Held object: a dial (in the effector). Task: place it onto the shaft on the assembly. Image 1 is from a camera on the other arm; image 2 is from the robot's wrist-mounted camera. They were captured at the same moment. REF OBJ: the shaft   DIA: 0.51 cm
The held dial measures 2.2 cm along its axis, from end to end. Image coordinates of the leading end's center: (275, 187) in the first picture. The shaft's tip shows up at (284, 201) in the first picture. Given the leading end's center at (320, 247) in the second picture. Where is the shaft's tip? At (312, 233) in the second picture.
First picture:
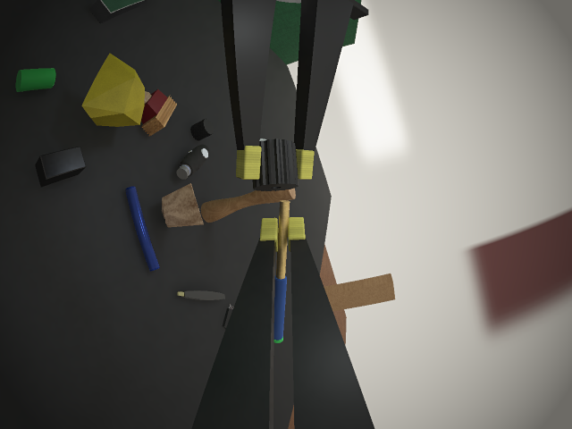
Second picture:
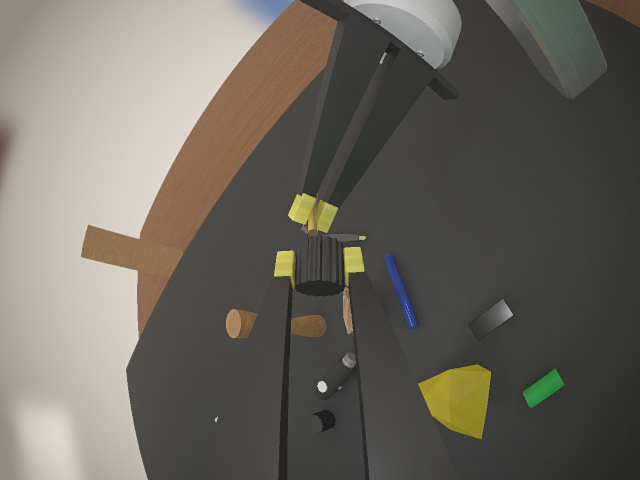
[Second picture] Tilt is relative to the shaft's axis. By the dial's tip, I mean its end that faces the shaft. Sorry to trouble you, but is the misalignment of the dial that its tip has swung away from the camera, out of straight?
No

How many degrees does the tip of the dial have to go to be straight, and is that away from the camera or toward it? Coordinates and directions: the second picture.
18°, away from the camera

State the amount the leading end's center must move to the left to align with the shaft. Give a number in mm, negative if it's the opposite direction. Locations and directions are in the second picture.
3.7

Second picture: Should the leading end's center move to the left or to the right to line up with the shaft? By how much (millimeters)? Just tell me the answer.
left, 3.7 mm

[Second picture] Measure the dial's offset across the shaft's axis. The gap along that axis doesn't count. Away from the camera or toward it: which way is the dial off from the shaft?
away

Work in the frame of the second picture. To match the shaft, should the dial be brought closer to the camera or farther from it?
Closer

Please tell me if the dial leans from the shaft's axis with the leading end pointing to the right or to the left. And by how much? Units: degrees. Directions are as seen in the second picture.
right, 2°
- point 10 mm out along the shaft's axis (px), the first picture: (286, 181)
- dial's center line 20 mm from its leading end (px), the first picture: (273, 150)
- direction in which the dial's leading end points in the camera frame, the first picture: [0.07, 1.00, -0.04]
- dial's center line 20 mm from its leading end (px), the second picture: (319, 284)
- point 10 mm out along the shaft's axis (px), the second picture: (312, 246)
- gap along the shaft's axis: 6.5 mm
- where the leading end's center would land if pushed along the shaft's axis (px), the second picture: (320, 238)
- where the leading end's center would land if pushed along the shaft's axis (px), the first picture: (275, 200)

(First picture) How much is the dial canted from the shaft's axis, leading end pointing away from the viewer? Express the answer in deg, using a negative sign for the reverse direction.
-16

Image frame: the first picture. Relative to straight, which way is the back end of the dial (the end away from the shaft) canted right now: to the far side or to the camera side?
Far side

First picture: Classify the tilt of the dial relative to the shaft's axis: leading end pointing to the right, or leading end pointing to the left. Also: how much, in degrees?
right, 7°

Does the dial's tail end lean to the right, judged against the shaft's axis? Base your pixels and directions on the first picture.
no

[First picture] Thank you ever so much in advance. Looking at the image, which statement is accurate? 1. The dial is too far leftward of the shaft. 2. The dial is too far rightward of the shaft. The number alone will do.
1
